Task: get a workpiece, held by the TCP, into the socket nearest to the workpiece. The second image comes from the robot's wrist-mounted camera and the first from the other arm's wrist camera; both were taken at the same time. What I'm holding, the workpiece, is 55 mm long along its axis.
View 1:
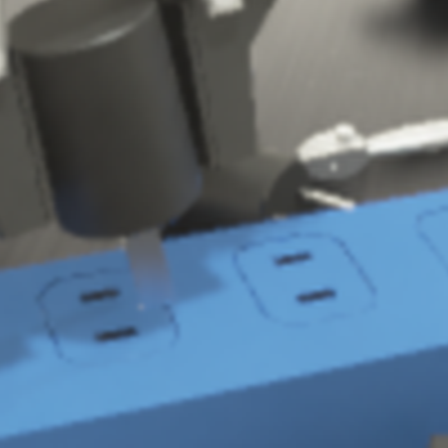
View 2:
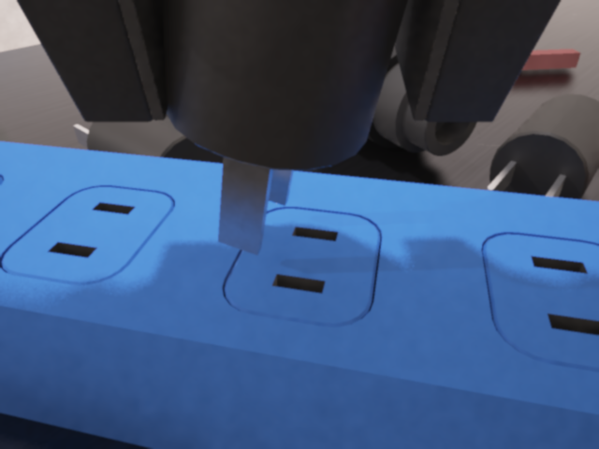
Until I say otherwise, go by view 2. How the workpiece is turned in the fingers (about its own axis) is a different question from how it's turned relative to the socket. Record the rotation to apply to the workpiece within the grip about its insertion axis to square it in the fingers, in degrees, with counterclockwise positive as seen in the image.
+18°
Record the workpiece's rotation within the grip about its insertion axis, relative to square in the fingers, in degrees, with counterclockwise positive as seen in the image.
-18°
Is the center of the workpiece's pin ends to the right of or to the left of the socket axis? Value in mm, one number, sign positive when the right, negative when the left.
-8.1
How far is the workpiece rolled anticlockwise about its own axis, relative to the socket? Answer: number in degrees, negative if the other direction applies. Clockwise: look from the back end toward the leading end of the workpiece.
-4
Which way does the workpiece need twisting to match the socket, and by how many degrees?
Counterclockwise, 4°
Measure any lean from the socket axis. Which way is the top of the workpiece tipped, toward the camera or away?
toward
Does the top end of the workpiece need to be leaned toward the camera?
No
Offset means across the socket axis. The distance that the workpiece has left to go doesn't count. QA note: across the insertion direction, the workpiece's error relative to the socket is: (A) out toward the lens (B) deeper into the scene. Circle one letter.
B
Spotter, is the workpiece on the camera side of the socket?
No
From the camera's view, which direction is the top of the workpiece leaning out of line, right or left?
Right
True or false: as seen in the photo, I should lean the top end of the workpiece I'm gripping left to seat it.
True
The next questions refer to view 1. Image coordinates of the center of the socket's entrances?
(107, 314)
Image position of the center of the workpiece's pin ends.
(153, 286)
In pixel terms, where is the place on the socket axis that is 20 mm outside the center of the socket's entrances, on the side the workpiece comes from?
(101, 223)
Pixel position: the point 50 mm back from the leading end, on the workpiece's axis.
(83, 41)
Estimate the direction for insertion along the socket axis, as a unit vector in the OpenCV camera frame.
[0.02, 0.80, 0.60]
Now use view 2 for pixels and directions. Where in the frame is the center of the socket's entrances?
(307, 256)
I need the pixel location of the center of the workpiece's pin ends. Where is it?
(254, 221)
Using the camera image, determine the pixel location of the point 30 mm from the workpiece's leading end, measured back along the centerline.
(280, 30)
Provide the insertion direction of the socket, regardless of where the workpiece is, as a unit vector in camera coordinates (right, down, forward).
[0.02, 0.82, 0.57]
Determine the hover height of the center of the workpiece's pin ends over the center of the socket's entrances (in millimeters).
5.0 mm
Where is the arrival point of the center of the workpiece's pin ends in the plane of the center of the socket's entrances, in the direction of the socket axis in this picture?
(256, 246)
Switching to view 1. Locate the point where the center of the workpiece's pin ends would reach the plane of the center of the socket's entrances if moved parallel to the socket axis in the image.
(154, 308)
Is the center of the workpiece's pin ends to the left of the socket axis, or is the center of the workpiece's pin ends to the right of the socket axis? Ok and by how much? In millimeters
right, 8.7 mm
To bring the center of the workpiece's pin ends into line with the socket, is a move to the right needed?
no
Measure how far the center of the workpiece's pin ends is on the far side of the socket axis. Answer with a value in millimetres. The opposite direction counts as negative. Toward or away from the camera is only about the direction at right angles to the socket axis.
1.1
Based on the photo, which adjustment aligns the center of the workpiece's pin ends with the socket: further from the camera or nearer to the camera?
nearer
